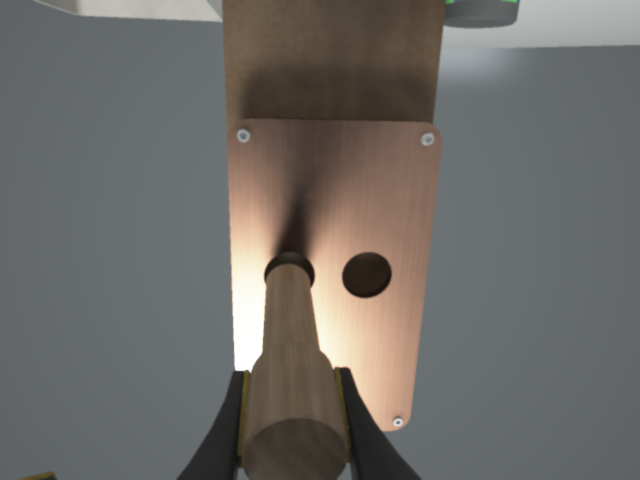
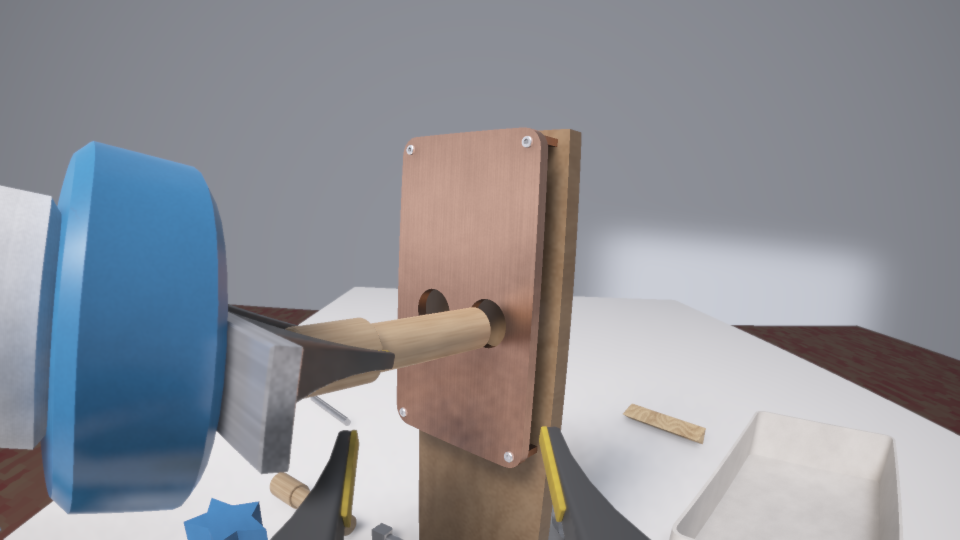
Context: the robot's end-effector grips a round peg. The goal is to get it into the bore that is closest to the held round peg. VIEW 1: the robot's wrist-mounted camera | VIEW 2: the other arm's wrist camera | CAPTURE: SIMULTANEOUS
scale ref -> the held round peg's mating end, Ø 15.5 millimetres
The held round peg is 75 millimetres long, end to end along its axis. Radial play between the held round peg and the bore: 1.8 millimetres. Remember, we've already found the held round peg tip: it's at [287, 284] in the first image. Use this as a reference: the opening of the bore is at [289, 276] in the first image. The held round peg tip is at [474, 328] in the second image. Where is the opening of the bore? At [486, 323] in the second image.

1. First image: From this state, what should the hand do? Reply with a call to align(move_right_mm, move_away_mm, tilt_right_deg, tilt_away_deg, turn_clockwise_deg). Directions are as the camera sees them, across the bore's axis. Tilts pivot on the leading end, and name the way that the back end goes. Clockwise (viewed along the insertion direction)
align(0.7, 0.5, 0, 0, 0)
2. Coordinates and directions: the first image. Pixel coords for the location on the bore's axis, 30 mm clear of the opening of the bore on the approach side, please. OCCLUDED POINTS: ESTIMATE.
[291, 318]
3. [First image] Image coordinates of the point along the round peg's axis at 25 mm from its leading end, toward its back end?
[289, 321]
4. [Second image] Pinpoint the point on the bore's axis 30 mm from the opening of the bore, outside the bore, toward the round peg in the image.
[428, 335]
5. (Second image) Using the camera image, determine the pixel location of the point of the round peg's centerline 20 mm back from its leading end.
[435, 336]
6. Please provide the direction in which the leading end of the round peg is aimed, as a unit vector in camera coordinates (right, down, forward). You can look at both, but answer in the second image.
[0.65, -0.05, 0.76]
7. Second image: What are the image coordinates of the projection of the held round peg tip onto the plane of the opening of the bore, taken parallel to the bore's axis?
[487, 325]
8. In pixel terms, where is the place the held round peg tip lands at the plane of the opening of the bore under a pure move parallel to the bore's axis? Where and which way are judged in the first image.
[287, 275]
